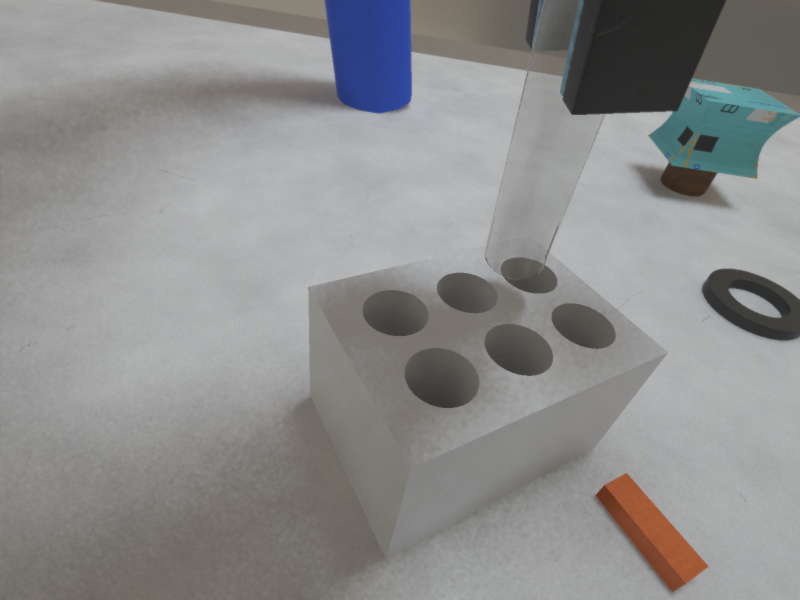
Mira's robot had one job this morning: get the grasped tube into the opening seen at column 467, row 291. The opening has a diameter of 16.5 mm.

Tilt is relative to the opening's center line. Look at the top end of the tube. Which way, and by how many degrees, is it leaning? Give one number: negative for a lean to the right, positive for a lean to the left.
+2.0°

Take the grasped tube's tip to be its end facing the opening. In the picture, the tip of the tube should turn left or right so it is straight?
left

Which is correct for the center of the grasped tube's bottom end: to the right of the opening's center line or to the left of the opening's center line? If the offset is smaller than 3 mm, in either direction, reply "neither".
Right

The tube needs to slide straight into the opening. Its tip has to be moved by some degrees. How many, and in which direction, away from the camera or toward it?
12.4 degrees, toward the camera.

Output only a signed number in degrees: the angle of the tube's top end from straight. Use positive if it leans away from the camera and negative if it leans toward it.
-12.4

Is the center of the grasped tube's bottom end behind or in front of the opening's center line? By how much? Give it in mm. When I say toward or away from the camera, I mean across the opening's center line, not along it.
3.8 mm behind

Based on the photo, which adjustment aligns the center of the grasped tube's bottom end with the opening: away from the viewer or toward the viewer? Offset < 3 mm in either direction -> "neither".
Toward

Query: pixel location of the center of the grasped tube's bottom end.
(513, 258)

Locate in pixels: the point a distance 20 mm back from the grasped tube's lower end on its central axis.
(533, 196)

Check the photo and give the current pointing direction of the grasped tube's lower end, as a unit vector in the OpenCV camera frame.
[-0.01, 0.60, 0.80]

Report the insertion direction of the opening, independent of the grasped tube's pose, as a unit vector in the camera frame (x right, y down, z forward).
[-0.12, 0.73, 0.67]

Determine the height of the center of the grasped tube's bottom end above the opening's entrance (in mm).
11.5

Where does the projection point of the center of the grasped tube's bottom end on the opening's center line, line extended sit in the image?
(477, 256)

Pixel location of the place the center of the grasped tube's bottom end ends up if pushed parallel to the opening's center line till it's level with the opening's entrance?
(501, 293)
